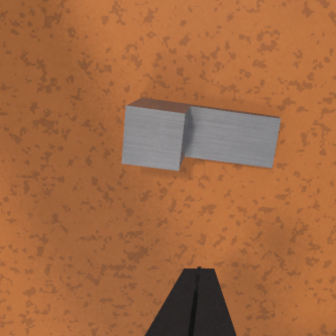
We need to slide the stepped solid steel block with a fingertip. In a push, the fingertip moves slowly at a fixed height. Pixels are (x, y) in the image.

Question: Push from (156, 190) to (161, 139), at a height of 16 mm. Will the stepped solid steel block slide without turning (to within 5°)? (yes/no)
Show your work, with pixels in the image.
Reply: In the image, it goes mostly up.
The center of mass is at (182, 133).
The push's line passes left of the center of mass.
Pushing up, left of the center of mass, turns it clockwise.
Answer: no
